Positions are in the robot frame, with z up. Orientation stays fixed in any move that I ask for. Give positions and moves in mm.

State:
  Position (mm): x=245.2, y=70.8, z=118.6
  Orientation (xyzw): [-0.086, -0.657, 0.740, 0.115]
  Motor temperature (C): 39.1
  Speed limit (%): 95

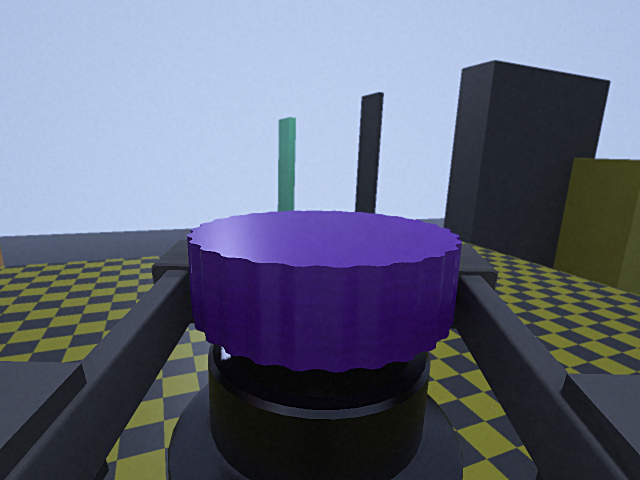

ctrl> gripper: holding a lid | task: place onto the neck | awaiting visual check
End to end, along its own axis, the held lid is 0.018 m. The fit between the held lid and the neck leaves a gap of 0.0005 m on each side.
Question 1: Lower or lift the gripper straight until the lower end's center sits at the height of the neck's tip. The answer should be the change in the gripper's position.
x=0.0, y=0.0, z=-10.4

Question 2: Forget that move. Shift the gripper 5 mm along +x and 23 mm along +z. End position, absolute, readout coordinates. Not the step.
x=250.2, y=70.8, z=141.6

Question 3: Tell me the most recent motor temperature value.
39.1 C
